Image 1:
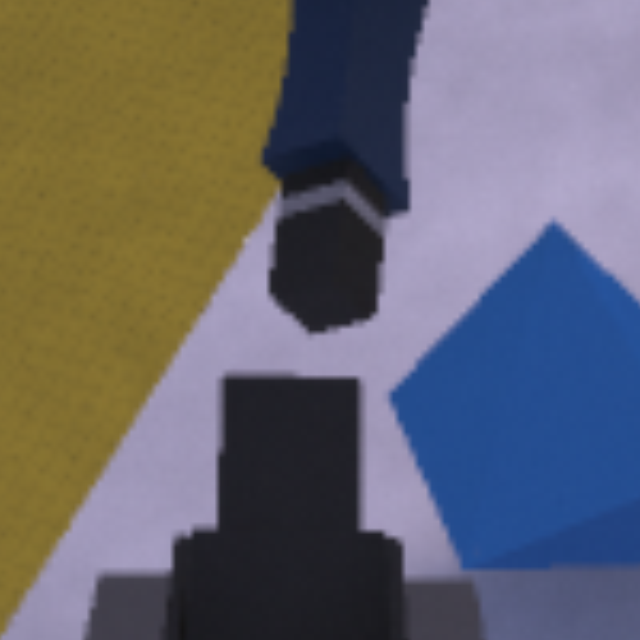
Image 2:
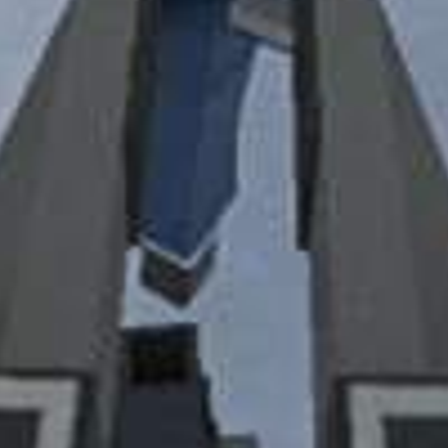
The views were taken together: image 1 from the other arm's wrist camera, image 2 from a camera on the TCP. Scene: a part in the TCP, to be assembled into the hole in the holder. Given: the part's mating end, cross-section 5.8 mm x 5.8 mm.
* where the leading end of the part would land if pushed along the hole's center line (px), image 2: (175, 337)
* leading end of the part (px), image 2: (175, 283)
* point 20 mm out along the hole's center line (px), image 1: (297, 166)
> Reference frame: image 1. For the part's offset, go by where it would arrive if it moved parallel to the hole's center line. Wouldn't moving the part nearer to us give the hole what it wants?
Yes
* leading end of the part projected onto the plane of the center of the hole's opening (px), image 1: (319, 422)
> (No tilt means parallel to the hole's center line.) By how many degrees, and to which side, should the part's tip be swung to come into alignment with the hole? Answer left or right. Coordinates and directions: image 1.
4.8 degrees, right
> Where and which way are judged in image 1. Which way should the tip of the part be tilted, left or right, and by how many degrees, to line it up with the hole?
Right, 4.8 degrees
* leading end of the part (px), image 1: (321, 311)
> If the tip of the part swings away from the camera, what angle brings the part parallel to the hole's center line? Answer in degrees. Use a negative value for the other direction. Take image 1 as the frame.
0.0
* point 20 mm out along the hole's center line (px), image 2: (155, 232)
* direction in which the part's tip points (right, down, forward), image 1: [-0.10, 0.91, -0.41]
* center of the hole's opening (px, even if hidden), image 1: (291, 405)
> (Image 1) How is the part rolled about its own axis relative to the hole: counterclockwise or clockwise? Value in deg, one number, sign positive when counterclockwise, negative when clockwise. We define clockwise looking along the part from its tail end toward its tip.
-34.3
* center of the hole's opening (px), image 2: (158, 358)
